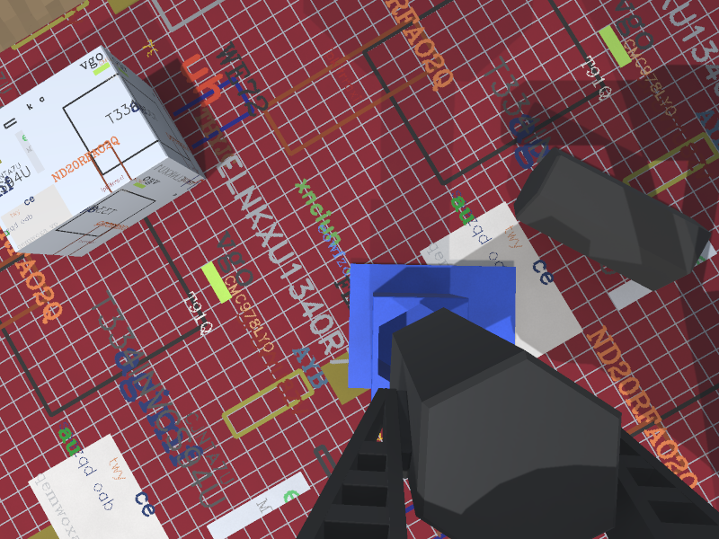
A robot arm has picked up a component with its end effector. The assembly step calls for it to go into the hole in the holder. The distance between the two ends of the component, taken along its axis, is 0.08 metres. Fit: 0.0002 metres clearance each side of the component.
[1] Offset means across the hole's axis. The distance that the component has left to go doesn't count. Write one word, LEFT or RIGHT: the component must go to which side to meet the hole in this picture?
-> LEFT
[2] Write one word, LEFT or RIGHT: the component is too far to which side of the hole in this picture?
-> RIGHT
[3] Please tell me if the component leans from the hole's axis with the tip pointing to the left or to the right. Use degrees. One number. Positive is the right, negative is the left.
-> -1.3
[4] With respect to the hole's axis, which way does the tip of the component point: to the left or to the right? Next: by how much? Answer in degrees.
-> Left, 1.3°
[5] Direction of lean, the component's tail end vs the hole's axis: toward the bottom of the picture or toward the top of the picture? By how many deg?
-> Down, 1.5°
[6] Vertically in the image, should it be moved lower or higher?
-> Lower
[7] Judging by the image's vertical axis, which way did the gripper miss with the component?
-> Up
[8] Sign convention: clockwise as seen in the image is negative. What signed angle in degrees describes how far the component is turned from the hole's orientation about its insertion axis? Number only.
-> -1.9
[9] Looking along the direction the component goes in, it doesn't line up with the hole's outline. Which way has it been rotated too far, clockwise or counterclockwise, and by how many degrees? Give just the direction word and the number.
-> clockwise 1.9
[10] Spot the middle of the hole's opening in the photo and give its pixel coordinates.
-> (419,351)
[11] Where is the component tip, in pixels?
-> (439,363)
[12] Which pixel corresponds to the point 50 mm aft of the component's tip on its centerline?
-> (476,410)
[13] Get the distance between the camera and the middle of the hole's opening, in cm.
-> 19.2 cm
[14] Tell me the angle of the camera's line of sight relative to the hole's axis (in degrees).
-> 11.8°
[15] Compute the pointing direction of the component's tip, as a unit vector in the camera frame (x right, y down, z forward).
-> [0.01, -0.01, 1.00]
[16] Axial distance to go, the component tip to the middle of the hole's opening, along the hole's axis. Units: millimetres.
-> Hard to tell when looking along the axis: about 26 to 46 mm. A look from the side would settle it.
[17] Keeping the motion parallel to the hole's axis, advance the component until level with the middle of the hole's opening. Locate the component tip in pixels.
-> (428,349)
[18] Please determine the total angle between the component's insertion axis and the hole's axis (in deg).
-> 2.0°
